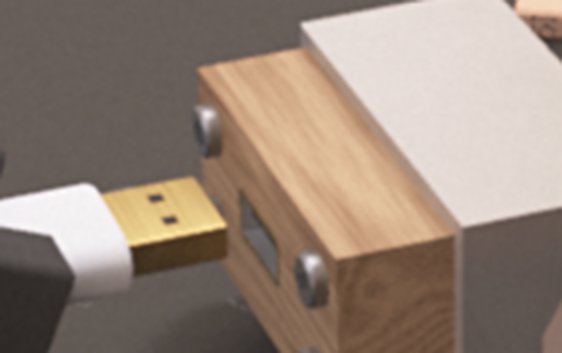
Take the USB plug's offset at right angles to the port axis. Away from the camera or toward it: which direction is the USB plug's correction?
Away from the camera.
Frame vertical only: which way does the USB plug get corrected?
Toward the bottom
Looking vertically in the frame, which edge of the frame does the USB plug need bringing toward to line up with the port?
The bottom edge
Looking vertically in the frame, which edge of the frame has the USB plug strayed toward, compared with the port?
The top edge
